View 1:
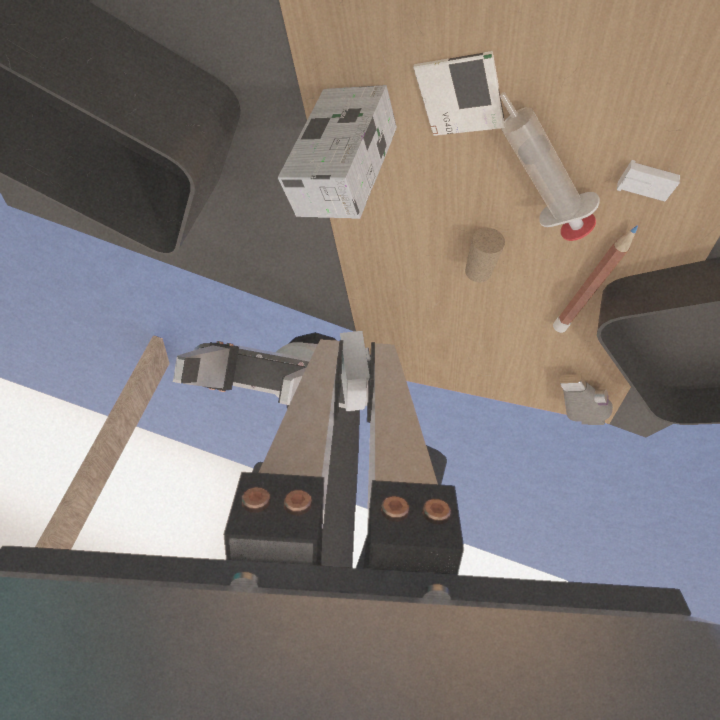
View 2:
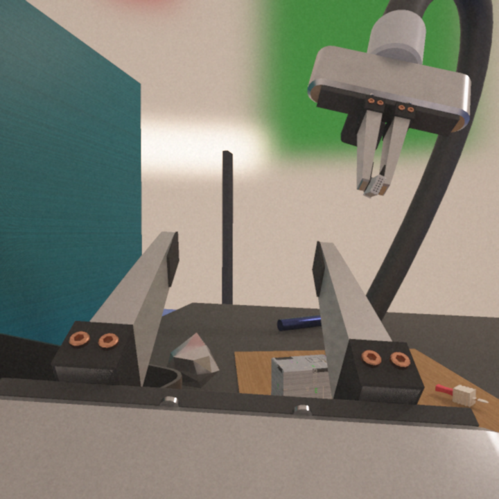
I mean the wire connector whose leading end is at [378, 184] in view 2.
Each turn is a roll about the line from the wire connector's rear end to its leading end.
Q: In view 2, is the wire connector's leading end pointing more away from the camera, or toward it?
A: toward

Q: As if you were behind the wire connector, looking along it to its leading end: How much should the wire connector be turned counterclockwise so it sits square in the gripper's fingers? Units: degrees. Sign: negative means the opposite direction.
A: -11.2

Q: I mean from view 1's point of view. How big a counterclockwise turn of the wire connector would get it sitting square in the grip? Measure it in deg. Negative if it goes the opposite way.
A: -11.2

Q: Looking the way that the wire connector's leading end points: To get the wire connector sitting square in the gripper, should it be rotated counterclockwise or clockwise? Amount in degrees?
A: clockwise, 11.2°

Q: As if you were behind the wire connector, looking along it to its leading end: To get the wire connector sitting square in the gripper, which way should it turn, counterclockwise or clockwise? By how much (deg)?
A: clockwise, 11.2°
